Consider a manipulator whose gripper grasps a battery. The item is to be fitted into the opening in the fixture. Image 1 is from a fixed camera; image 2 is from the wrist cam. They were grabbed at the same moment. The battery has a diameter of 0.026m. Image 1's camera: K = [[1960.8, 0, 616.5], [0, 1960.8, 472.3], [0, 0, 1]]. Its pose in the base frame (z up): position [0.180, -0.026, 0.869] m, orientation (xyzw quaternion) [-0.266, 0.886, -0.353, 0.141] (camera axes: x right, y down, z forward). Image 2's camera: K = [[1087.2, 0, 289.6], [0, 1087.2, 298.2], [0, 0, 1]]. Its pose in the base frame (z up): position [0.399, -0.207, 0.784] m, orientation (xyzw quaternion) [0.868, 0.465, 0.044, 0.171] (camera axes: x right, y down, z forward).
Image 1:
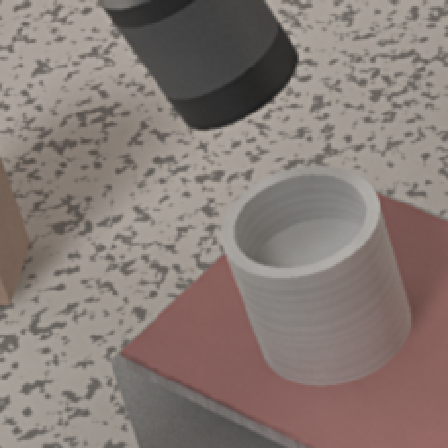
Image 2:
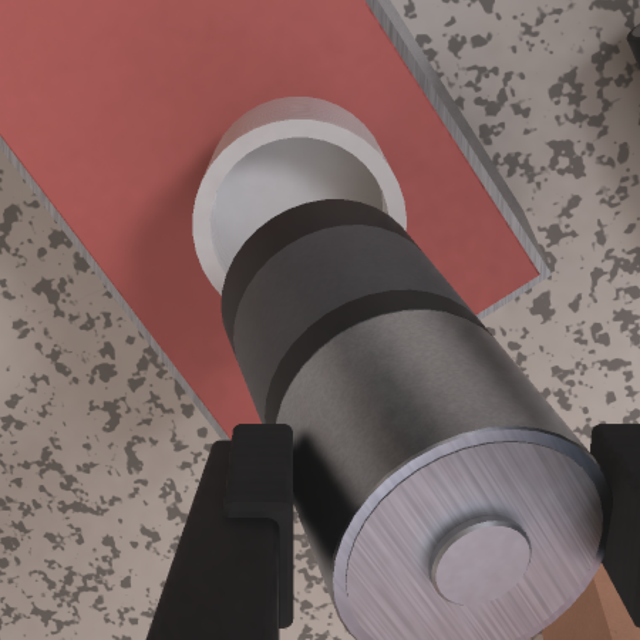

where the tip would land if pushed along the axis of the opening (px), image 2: [316, 230]

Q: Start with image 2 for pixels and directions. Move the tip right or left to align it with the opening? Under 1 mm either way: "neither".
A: left

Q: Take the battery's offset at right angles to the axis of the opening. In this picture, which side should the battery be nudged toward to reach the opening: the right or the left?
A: It should be nudged toward the left.
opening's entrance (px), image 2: [299, 226]
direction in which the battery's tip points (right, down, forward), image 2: [-0.24, -0.45, 0.86]
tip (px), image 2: [322, 294]
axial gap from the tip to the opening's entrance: 35.6 mm
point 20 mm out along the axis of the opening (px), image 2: [300, 258]

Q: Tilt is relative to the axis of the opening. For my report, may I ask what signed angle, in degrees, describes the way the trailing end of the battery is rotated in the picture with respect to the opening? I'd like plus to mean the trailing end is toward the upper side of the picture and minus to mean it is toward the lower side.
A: -11°

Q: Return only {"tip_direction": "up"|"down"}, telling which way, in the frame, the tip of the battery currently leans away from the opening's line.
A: {"tip_direction": "up"}

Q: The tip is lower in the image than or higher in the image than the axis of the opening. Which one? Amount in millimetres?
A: 0.6 mm lower

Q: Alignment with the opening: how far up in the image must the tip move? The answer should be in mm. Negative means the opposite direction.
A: 0.6
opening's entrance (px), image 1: [299, 220]
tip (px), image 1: [241, 87]
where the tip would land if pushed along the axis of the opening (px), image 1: [287, 222]
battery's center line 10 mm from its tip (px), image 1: [213, 46]

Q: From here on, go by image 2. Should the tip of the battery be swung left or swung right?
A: It should be swung right.

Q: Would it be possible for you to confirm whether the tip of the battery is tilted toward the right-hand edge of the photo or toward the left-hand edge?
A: It is tilted toward the left-hand edge.
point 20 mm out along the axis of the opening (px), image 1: [275, 146]
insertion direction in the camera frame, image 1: [0.12, 0.64, 0.76]

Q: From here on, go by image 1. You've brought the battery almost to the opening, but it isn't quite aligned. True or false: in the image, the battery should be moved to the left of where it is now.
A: False

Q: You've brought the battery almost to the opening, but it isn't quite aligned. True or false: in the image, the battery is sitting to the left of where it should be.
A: True
